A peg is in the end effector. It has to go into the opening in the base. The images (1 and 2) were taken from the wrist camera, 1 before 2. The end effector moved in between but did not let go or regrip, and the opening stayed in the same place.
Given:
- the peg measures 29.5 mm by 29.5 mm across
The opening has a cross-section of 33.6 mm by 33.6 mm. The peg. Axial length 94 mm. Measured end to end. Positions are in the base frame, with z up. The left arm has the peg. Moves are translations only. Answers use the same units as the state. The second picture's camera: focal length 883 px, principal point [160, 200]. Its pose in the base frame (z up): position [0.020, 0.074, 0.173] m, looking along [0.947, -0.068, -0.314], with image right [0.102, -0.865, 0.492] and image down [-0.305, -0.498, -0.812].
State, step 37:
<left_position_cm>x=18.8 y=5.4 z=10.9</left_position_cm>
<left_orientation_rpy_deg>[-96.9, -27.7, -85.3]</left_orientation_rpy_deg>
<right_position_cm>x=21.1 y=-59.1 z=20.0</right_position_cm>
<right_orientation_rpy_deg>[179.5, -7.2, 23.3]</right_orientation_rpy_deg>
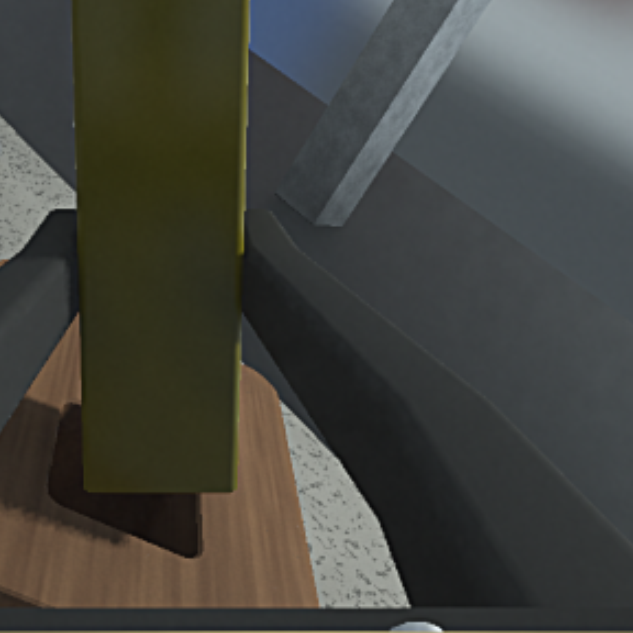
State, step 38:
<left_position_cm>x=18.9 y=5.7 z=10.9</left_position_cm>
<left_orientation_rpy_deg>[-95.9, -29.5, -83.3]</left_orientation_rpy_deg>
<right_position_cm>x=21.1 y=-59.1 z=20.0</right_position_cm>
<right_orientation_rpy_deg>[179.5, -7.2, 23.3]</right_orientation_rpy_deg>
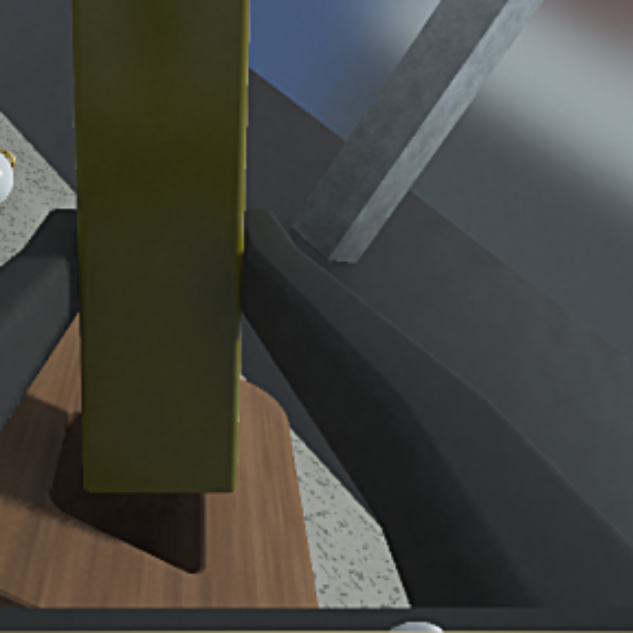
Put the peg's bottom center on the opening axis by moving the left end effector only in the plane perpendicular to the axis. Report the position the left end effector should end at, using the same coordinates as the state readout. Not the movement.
x=18.9 y=5.8 z=10.9

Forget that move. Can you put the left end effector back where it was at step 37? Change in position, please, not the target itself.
x=-0.1 y=-0.3 z=0.0
